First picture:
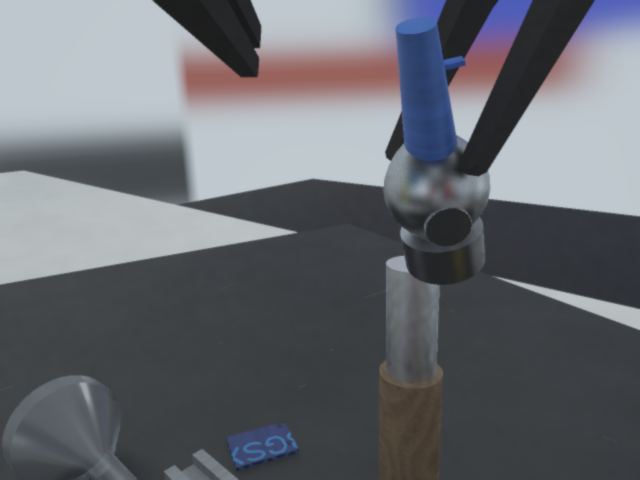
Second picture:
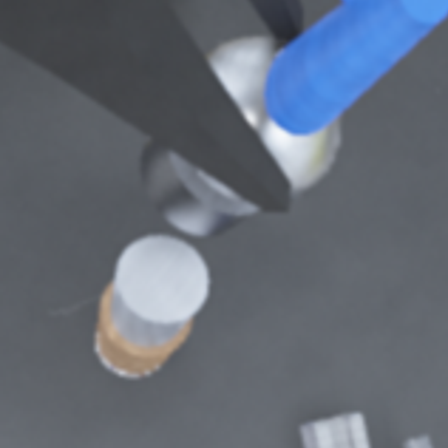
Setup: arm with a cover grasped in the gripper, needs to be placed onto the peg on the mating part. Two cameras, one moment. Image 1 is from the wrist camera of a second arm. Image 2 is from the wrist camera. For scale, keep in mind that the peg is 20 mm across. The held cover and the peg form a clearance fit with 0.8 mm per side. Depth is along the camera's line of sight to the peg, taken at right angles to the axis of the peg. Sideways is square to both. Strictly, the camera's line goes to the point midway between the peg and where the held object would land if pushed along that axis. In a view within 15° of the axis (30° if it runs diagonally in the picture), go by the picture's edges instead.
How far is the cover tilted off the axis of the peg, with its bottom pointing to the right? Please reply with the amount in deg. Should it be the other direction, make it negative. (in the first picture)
8
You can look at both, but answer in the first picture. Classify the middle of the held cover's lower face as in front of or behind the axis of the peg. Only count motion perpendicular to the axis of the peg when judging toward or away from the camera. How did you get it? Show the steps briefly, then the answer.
The first picture: bottom at (444, 260), peg at (413, 263)
The second picture: bottom at (194, 181), peg at (163, 279)
Let g be the gap along the axis, d the offset away from the first picture's camera, and s the offset to the right in the first picture
s ≈ 10.8 mm
In the first picture it looks 1.5 mm out along the axis: 0.95 g + 0.32 d - 0.01 s = 1.5
In the second picture it looks 22.6 mm out along the axis: 0.23 g - 0.9 d + 0.37 s = 22.6
Solving: g = 8.0 mm, d = -18.6 mm
Final answer: in front
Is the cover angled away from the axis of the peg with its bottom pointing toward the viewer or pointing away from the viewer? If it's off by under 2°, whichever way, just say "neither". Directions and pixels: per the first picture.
away
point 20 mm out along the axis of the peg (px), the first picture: (414, 211)
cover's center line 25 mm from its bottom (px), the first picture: (436, 195)
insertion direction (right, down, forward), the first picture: [0.03, 0.96, 0.28]
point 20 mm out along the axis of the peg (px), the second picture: (173, 258)
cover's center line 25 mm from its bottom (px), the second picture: (254, 131)
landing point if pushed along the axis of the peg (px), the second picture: (189, 193)
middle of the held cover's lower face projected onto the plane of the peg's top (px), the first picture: (443, 282)
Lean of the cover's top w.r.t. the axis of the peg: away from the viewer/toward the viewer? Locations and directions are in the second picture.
away
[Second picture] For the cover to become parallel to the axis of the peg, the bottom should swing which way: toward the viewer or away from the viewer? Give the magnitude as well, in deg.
15° away
